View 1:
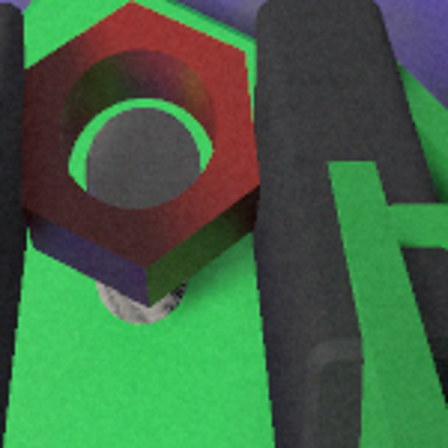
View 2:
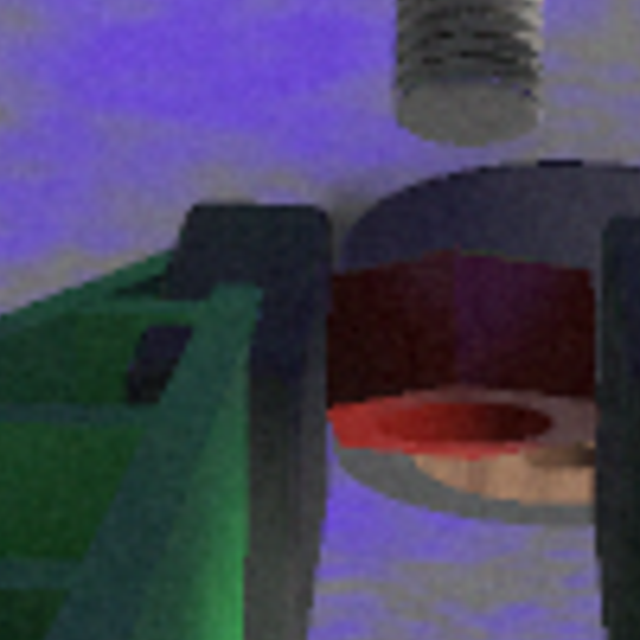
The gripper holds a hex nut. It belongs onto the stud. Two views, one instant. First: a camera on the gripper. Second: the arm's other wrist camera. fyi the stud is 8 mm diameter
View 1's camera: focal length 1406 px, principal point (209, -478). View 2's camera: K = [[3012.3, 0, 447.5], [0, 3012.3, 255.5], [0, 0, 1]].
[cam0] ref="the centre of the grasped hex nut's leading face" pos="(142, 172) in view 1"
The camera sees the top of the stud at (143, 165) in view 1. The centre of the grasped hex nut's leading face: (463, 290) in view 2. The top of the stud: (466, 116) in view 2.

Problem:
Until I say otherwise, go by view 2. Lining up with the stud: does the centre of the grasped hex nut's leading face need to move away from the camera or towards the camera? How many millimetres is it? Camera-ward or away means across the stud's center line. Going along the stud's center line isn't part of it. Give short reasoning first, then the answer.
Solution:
View 2: leading end at (463, 290), stud at (466, 116)
View 1: leading end at (142, 172), stud at (143, 165)
Let g be the gap along the axis, d the offset away from view 2's camera, and s the offset to the right in view 2
s ≈ 0.1 mm
In view 2 it looks 8.5 mm out along the axis: 0.9 g + 0.43 d = 8.5
In view 1 it looks -0.4 mm out along the axis: 0.26 g + 0.97 d = -0.4
Solving: g = 11.1 mm, d = -3.4 mm
=> 3.4 mm away

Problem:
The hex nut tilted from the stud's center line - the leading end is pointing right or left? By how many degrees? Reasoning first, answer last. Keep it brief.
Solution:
Leading end at (463, 290)
10 mm back along its center line: (465, 489)
If it were straight, that would be at (457, 483)
The difference has a component of 8.2 px right
At about 20.83 px/mm, that's 8.2 / 20.83 = 0.4 mm
Its back end leans asin(0.4 / 10) = 2° that way, so its leading end points left
=> 2° left

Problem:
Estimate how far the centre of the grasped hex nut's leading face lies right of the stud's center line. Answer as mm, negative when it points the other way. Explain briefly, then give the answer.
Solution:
Leading end at (463, 290), stud at (466, 116)
Gap along the axis ≈ 11.1 mm
Pushed straight on, it lands at (468, 88)
Its miss has a component of 1.3 px right
Scale that way ≈ 19.57 px/mm
Offset = 1.3 / 19.57 = 0.1 mm
=> 0.1

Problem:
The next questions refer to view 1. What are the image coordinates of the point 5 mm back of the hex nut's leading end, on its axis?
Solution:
(139, 138)

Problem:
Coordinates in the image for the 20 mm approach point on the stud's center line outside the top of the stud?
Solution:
(144, 63)

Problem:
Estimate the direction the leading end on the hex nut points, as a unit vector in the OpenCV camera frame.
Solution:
[0.00, 0.71, 0.71]

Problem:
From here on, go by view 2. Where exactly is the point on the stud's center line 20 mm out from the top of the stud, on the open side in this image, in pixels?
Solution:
(456, 484)

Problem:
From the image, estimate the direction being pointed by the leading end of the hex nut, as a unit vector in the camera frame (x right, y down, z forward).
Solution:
[-0.01, -0.95, 0.30]

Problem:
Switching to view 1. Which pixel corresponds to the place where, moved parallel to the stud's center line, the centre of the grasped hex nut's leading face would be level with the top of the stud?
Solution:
(142, 220)

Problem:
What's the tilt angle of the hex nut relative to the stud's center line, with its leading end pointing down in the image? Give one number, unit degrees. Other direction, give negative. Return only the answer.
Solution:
5

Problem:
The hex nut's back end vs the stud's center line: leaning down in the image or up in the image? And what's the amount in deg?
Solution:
5° up
